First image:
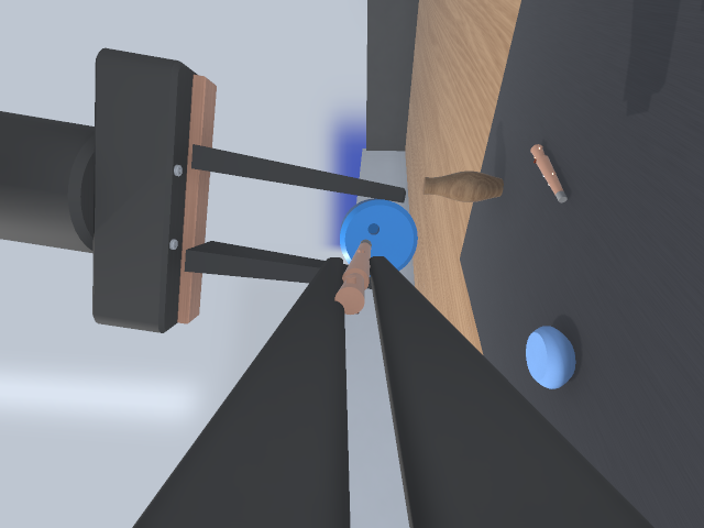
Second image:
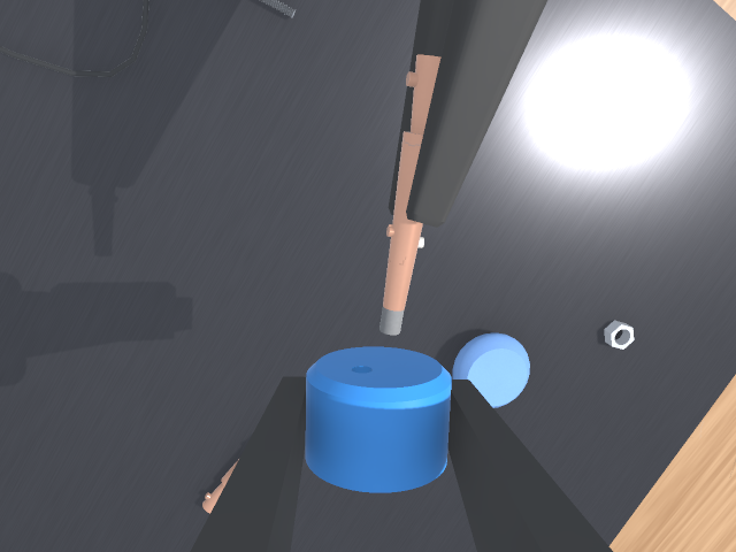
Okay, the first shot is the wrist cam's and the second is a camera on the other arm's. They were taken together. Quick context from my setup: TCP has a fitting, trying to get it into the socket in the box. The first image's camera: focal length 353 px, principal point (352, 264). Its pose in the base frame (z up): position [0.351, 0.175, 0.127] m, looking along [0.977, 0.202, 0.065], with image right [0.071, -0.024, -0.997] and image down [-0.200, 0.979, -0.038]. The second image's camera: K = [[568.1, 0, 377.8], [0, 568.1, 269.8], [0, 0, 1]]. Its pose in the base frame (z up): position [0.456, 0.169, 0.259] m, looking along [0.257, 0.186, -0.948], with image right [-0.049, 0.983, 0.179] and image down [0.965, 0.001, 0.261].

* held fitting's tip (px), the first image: (365, 245)
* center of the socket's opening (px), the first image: (373, 229)
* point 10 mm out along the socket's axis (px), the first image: (375, 231)
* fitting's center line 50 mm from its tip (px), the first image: (354, 283)
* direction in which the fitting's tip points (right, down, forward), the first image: [0.11, -0.29, 0.95]
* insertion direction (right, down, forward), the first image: [-0.03, -0.20, 0.98]
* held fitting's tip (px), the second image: (389, 331)
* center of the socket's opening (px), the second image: (361, 369)
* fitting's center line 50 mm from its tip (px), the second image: (424, 123)
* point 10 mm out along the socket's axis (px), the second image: (362, 331)
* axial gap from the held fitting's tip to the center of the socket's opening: 11.1 mm
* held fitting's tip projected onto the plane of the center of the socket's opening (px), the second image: (388, 374)
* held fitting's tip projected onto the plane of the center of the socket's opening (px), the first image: (364, 241)

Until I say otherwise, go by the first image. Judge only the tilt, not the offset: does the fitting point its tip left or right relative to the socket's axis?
right

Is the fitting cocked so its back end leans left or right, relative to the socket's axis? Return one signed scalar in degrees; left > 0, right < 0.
8

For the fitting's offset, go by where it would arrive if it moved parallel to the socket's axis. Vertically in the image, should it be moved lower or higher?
Higher

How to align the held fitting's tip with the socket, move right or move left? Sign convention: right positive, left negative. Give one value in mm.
4.5

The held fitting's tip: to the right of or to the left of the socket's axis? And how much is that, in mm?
left, 4.5 mm

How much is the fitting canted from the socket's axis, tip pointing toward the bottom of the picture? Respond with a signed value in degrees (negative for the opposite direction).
-5

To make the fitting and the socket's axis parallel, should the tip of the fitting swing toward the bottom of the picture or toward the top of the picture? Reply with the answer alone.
down
